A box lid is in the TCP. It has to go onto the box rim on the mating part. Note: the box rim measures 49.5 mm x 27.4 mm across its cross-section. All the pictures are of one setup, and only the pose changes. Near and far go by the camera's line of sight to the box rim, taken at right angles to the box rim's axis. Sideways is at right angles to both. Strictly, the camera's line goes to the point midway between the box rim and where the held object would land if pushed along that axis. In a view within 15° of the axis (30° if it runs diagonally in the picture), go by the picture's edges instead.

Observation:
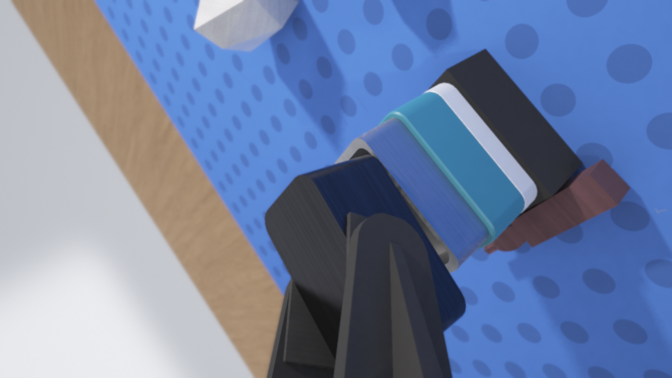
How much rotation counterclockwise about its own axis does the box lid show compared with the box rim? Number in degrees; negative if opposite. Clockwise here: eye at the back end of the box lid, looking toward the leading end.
0
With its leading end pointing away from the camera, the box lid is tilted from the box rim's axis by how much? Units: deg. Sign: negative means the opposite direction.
9
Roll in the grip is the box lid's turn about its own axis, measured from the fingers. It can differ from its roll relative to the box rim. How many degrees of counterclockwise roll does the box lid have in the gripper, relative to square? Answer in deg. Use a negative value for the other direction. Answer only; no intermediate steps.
0
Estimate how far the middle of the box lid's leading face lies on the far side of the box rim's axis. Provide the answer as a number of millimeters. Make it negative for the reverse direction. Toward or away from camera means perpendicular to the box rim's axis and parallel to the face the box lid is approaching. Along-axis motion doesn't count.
-0.9
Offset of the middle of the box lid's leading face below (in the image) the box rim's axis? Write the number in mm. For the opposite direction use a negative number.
7.6
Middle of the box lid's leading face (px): (388, 247)

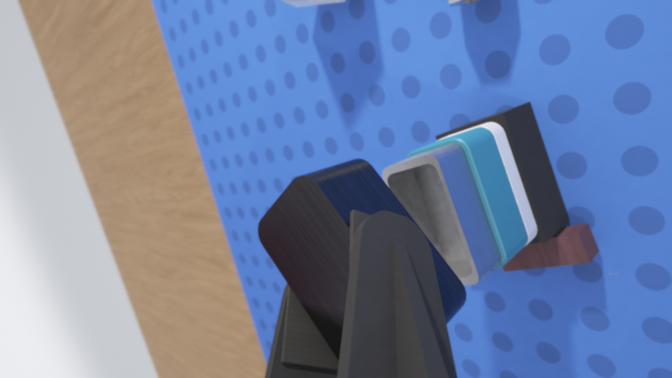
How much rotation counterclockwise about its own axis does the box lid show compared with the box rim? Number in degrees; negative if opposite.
23
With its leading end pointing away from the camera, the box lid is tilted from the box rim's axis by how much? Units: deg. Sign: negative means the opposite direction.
9
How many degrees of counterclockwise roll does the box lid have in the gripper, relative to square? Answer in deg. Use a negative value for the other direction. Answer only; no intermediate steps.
4
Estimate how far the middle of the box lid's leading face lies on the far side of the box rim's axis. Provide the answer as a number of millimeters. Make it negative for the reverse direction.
-7.6
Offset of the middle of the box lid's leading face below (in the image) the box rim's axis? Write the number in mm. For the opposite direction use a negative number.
-1.3
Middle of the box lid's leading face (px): (382, 248)

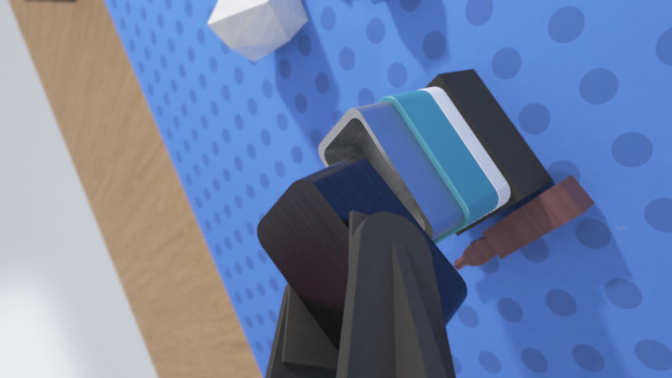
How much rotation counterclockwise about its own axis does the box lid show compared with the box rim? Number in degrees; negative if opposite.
3
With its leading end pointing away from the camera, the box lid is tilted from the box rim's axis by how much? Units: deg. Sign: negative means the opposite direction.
8
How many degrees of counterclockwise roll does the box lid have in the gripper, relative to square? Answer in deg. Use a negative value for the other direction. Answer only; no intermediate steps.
3
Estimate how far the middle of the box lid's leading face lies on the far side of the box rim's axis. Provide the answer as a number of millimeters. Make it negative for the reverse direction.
-3.1
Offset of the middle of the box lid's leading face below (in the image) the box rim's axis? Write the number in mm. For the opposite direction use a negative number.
18.0
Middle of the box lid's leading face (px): (382, 244)

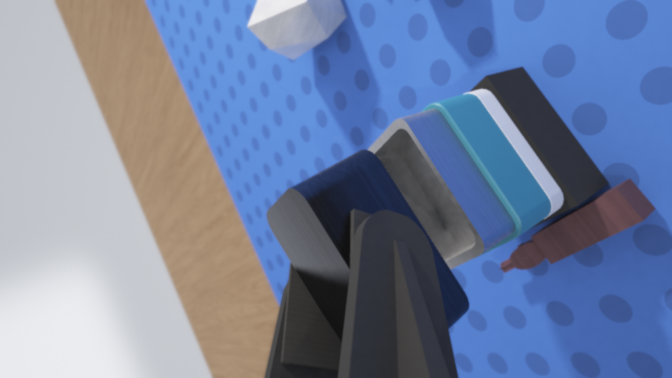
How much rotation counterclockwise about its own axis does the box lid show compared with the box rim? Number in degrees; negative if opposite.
-6
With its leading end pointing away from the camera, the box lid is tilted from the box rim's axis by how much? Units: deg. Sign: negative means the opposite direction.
-6
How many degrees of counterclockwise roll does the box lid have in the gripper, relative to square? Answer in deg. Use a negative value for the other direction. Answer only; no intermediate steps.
-5
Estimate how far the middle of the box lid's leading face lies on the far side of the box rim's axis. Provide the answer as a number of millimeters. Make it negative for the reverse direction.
-1.2
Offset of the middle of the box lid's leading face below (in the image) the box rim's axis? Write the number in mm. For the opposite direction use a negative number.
7.6
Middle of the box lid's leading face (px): (393, 238)

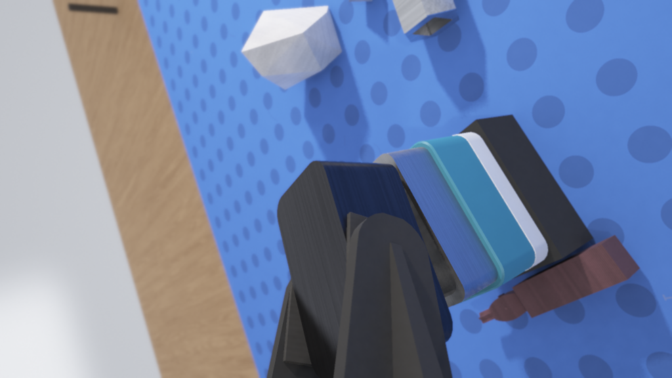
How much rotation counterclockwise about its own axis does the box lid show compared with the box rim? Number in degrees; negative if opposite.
0
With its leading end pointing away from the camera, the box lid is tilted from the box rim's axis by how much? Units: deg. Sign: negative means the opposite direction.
-2
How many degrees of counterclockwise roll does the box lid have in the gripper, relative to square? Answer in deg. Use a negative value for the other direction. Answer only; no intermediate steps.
0
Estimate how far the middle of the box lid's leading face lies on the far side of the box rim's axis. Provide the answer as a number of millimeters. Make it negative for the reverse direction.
-0.6
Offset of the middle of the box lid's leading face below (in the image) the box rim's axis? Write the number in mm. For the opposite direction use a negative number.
5.1
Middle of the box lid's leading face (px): (390, 259)

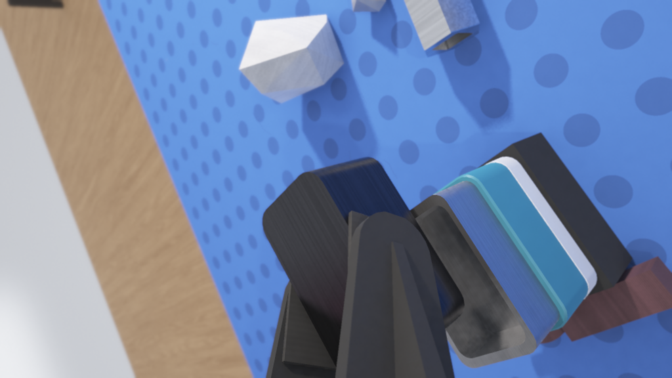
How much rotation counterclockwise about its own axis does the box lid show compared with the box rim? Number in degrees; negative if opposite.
0
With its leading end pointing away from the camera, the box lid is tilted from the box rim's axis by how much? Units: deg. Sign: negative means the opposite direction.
4
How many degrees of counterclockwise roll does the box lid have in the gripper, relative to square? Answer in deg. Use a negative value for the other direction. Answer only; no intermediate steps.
0
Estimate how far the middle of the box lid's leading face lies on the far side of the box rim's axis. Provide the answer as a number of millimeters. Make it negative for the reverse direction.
9.4
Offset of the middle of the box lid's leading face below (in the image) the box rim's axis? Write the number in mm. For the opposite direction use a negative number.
-19.0
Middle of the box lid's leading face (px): (385, 249)

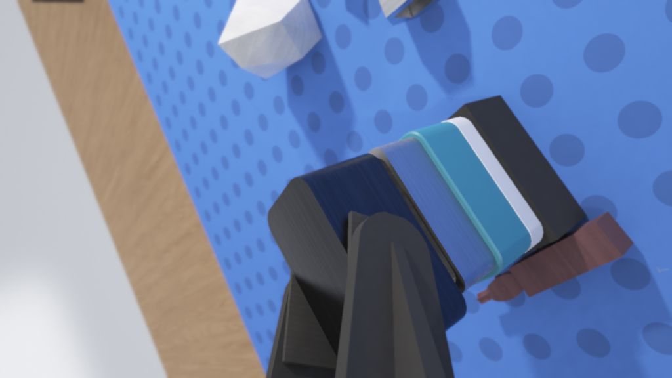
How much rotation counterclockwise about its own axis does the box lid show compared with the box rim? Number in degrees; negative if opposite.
0
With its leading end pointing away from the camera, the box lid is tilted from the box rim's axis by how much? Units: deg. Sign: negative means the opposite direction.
-4
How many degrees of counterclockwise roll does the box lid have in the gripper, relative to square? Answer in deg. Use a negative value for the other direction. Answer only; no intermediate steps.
0
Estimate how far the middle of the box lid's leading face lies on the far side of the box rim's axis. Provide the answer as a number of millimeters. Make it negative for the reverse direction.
-0.3
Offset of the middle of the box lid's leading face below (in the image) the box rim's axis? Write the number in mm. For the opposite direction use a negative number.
3.0
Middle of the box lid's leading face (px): (391, 245)
